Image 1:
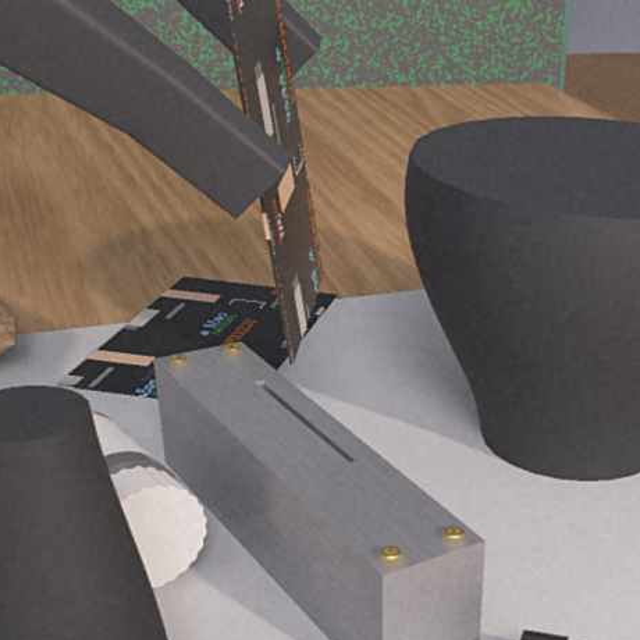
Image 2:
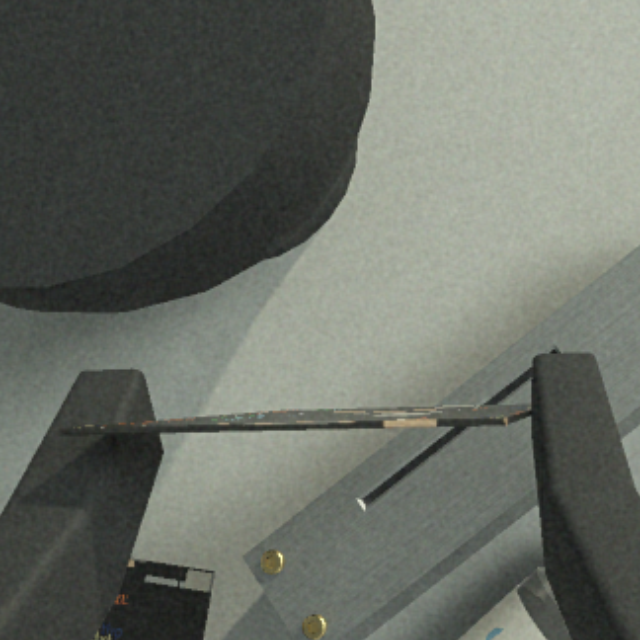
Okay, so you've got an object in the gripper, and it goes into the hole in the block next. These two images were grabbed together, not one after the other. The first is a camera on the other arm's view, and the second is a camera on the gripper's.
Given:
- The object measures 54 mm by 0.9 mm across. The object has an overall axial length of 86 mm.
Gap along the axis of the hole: 29.4 mm

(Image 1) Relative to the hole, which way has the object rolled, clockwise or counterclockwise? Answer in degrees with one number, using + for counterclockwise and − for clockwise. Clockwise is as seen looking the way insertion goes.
-36

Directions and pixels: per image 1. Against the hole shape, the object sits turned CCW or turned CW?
CW

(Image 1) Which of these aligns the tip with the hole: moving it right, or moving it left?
Left

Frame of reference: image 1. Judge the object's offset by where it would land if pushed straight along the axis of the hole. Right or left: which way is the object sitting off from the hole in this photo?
right
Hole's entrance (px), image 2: (459, 427)
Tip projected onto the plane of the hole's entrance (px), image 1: (311, 415)
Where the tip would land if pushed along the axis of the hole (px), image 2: (450, 420)
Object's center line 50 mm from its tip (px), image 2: (352, 417)
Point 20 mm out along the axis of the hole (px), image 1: (301, 352)
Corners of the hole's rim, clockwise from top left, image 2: (362, 498), (552, 349), (557, 356), (366, 505)
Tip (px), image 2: (416, 409)
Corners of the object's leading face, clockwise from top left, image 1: (319, 277), (323, 277), (294, 362), (290, 362)
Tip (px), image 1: (308, 316)

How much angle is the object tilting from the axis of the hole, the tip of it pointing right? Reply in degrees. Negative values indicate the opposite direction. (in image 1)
7
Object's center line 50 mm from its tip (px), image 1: (275, 127)
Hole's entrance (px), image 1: (304, 418)

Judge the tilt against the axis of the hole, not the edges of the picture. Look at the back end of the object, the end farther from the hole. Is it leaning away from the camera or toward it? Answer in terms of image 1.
Toward it
